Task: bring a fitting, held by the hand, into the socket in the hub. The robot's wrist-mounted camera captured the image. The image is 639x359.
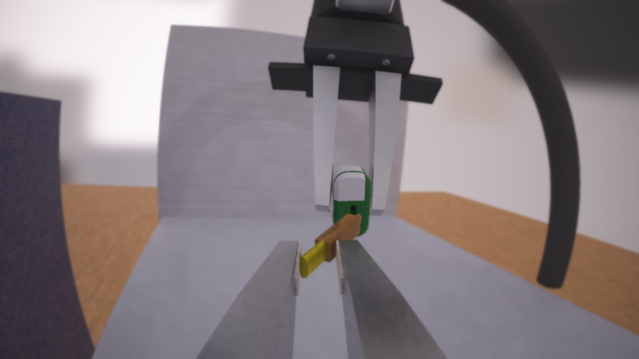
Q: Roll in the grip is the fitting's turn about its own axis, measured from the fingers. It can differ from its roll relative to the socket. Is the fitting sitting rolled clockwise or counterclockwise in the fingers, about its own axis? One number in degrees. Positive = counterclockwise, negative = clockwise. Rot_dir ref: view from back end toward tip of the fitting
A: 0
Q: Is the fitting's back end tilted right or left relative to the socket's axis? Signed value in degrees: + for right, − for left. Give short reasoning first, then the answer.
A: Tip at (359, 218)
30 mm back along its center line: (326, 247)
If it were straight, that would be at (369, 250)
The difference has a component of 40.8 px left
At about 2.67 px/mm, that's 40.8 / 2.67 = 15.3 mm
Its back end leans asin(15.3 / 30) = 31° that way, so its tip points right
Answer: -31
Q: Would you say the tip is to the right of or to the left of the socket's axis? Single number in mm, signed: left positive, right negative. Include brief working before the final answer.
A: Tip at (359, 218), socket at (353, 210)
Gap along the axis ≈ 12.1 mm
Pushed straight in, it lands at (355, 209)
Its miss has a component of 2.4 px right
Scale that way ≈ 2.0 px/mm
Offset = 2.4 / 2.0 = 1.2 mm
Answer: -1.2
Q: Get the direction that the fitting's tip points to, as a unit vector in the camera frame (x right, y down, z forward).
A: [0.52, -0.26, 0.82]
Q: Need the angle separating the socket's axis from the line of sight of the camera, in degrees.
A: 23
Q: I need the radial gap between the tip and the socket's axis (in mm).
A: 1.2
